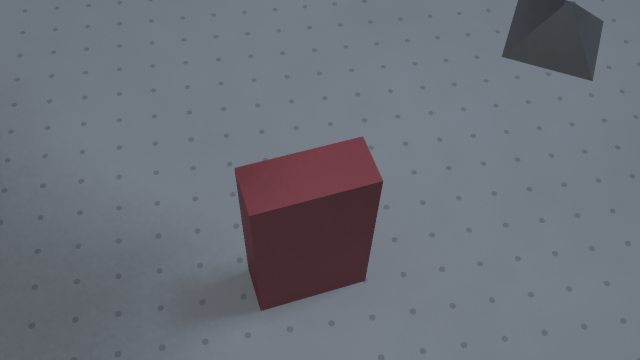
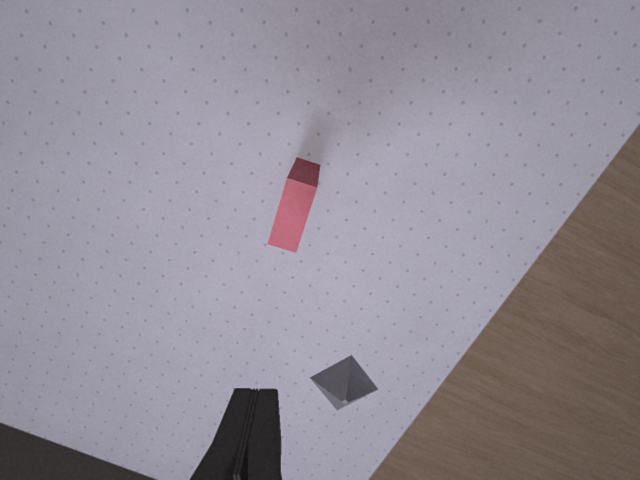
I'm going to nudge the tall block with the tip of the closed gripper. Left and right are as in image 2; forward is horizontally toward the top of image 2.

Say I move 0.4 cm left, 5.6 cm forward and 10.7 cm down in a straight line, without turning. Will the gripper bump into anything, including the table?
No.
